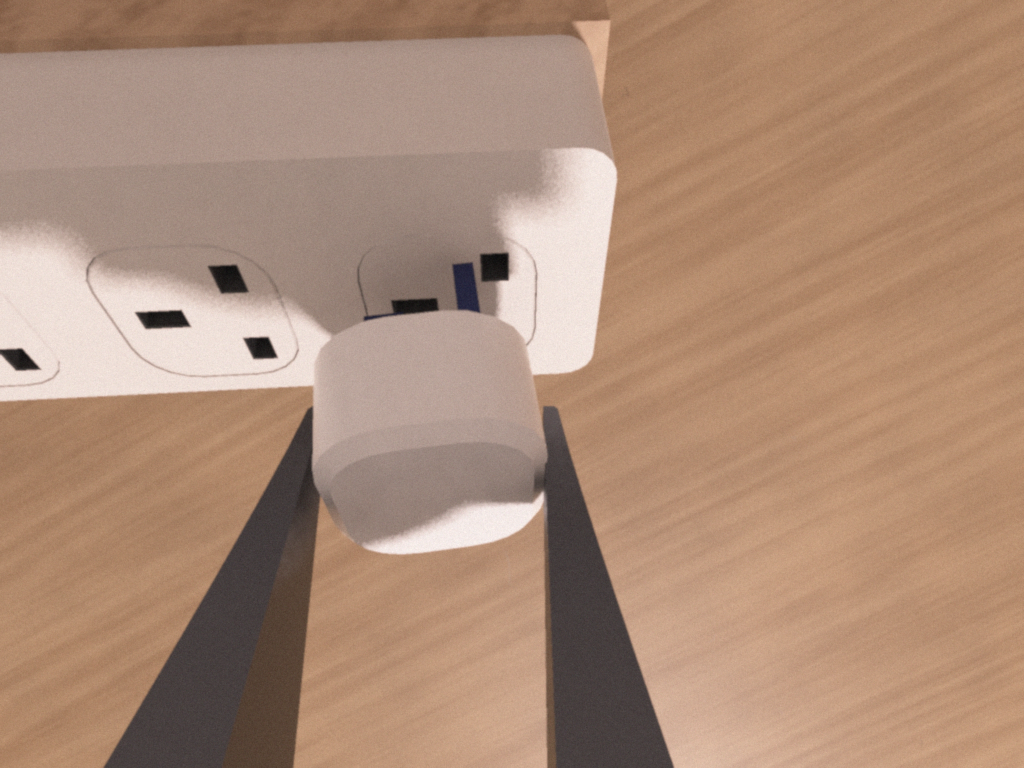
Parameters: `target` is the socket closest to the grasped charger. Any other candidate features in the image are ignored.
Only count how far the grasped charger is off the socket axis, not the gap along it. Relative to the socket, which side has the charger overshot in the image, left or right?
Left
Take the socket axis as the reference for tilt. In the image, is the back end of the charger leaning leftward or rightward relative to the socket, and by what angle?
Rightward, 5°
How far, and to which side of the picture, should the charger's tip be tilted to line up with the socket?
5° to the right
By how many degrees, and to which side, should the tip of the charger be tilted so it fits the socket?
5° to the right
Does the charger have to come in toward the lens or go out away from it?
out
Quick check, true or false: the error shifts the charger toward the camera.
True
